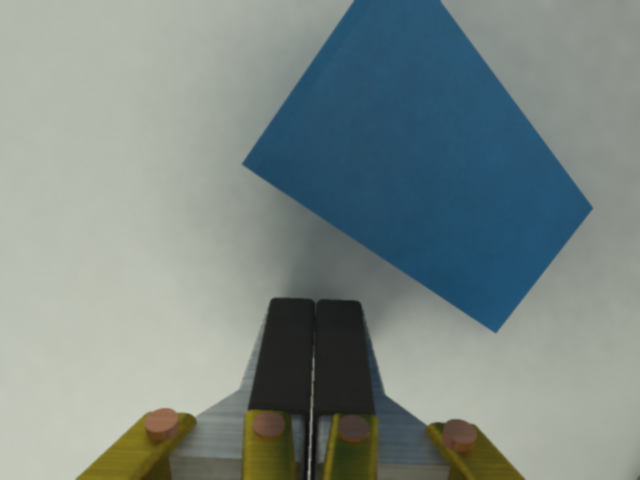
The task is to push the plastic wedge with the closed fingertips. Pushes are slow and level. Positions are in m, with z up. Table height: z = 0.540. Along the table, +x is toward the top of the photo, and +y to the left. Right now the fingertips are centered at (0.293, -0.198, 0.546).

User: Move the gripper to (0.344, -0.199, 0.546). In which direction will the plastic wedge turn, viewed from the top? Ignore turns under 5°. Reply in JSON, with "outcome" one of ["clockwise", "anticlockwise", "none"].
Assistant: {"outcome": "clockwise"}
